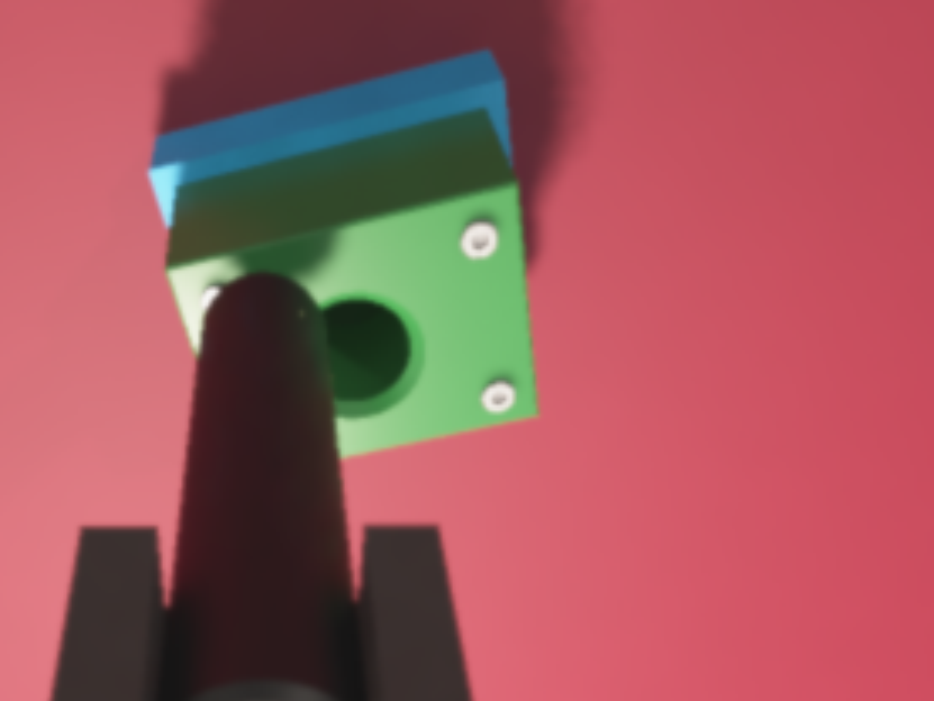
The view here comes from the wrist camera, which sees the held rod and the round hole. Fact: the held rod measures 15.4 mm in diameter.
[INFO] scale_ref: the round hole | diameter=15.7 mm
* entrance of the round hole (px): (355, 358)
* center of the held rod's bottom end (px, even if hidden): (263, 331)
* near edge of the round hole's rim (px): (352, 304)
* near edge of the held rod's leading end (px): (257, 278)
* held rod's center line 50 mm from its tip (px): (262, 562)
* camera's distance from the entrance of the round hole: 15.0 cm
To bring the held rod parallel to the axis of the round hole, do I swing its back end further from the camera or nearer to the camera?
further
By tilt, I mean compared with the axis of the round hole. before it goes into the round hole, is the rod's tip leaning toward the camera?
no
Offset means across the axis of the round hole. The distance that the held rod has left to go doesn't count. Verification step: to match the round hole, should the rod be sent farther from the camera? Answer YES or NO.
YES
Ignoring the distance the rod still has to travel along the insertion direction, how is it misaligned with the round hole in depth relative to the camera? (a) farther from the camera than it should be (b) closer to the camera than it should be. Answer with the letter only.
b
